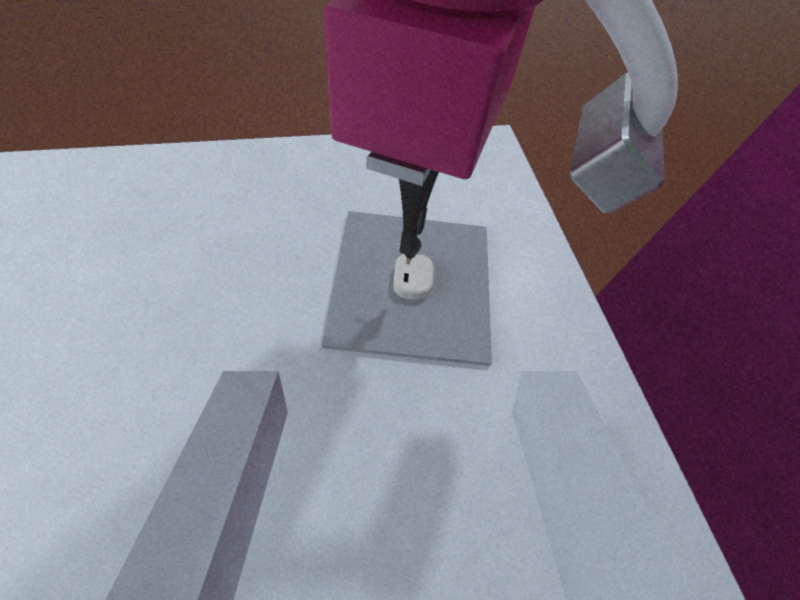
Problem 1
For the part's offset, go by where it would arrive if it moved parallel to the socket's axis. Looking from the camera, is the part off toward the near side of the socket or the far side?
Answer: Near side
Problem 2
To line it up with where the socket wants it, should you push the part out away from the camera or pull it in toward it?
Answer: Push out
